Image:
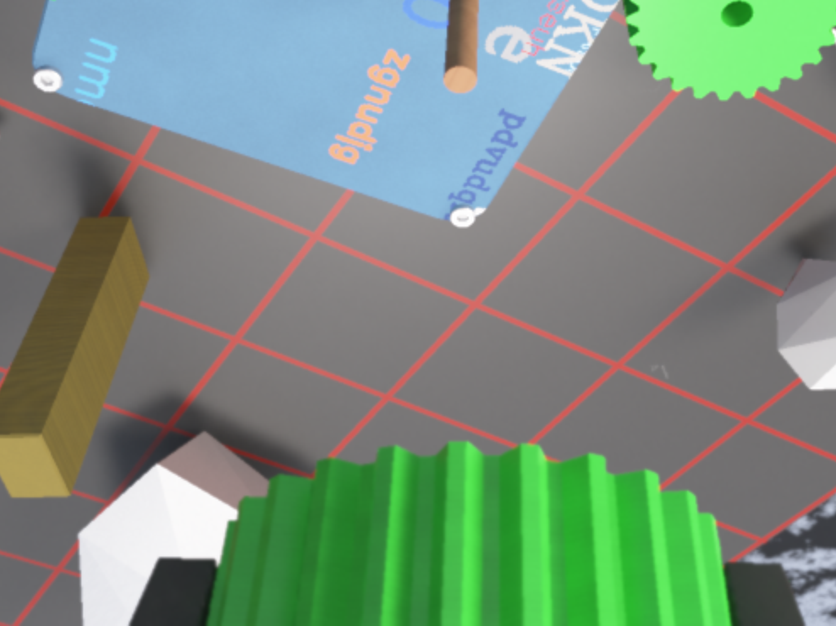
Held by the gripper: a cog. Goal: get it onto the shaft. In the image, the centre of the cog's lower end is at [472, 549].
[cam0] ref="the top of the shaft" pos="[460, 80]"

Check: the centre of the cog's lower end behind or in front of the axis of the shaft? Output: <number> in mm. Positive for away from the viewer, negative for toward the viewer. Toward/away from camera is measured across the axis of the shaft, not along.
-4.8
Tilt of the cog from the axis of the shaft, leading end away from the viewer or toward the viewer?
toward
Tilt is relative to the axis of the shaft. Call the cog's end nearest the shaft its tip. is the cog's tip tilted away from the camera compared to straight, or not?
no
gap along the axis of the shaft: 87.9 mm
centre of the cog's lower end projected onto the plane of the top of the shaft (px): [481, 59]
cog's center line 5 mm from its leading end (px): [471, 600]
